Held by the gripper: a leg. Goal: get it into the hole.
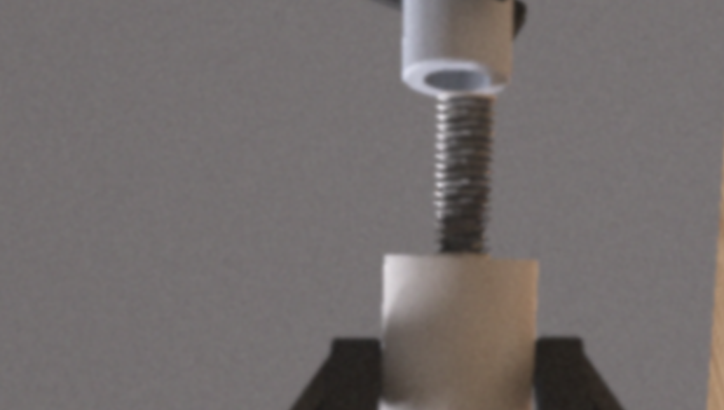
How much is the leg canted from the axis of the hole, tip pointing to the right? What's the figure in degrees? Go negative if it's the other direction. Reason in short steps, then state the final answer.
Tip at (467, 95)
30 mm back along its center line: (459, 322)
If it were straight, that would be at (463, 318)
The difference has a component of 3.9 px to the left
At about 7.75 px/mm, that's 3.9 / 7.75 = 0.5 mm
Its rear end leans asin(0.5 / 30) = 1° that way, so its tip points to the right
So: 1

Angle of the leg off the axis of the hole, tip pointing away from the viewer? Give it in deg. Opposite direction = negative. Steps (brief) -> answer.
If it were straight, the leg would be seen about 71° from end-on
It's seen about 83° from end-on
Its rear end leans 83 - 71 = 12° away from the viewer, so its tip points toward the viewer
So: -12

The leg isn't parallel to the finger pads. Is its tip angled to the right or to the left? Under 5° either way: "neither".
neither
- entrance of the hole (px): (457, 80)
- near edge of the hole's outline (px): (457, 68)
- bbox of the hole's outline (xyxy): [422, 68, 491, 92]
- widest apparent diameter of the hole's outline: 69 px
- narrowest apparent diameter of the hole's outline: 23 px
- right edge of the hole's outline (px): (491, 81)
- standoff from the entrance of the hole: 2.0 mm
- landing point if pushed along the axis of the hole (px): (467, 80)
